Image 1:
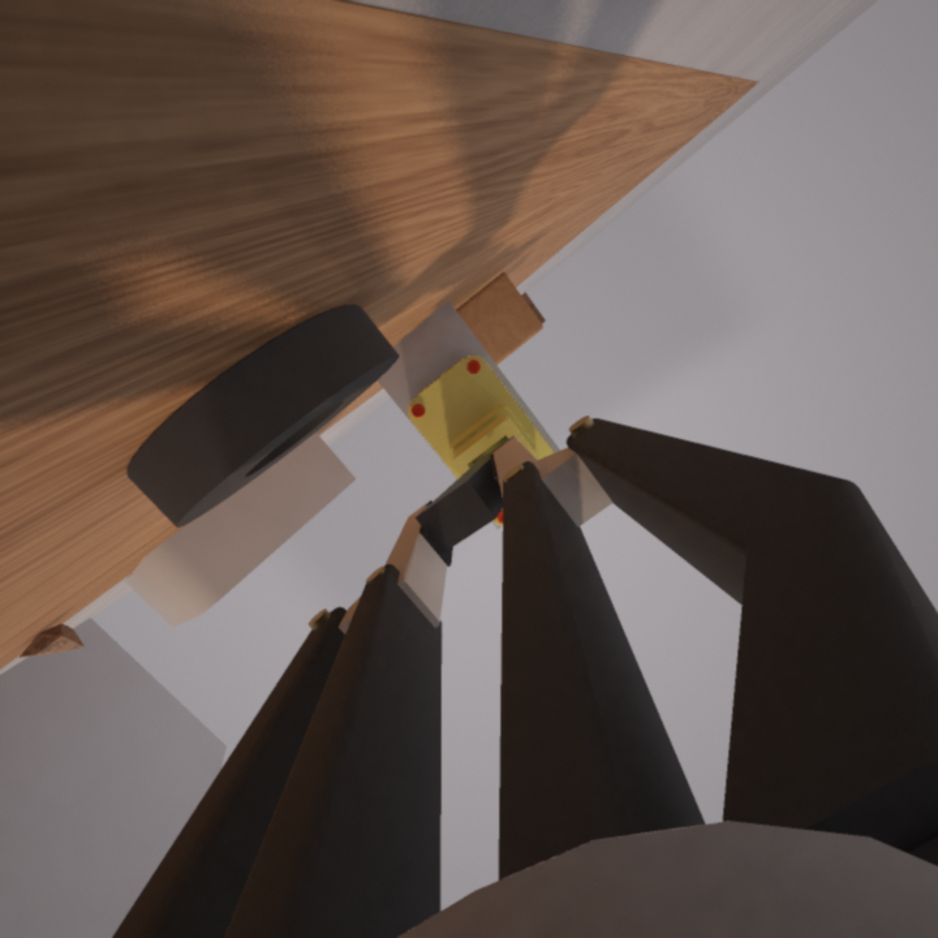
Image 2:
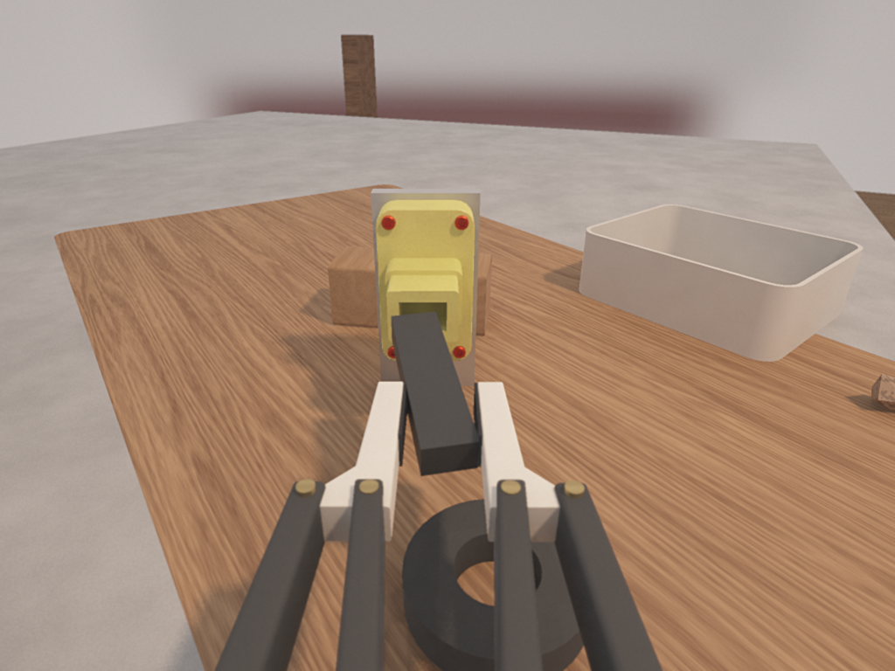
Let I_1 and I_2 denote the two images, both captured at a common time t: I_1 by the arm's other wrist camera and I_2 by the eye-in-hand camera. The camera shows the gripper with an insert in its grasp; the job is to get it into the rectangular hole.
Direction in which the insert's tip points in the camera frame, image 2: [-0.20, -0.57, 0.80]
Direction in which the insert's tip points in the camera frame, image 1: [0.25, -0.22, 0.94]
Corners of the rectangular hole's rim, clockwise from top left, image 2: (398, 302), (446, 302), (446, 331), (399, 331)
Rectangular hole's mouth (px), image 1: (496, 463)

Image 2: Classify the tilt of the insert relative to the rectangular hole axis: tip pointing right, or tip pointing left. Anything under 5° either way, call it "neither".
Left

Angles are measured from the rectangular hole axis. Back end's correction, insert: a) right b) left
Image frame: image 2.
b
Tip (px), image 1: (504, 461)
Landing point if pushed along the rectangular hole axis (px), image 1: (502, 456)
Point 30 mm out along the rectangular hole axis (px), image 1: (501, 484)
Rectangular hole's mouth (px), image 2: (423, 317)

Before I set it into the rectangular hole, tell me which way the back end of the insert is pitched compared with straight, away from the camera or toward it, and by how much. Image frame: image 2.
Away from the camera by 8.2°

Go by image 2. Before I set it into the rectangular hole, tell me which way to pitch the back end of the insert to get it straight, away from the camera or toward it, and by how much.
Toward the camera by 8.2°
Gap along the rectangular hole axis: 7.0 mm

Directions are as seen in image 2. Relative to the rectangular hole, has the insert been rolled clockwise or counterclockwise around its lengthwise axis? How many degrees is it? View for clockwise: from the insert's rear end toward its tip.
0.2° clockwise
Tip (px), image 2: (413, 326)
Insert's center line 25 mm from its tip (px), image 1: (489, 477)
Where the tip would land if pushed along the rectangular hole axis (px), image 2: (414, 318)
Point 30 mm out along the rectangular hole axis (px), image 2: (420, 355)
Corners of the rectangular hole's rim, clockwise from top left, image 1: (466, 464), (505, 435), (526, 461), (487, 490)

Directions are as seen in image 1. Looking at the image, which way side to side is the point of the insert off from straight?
Right
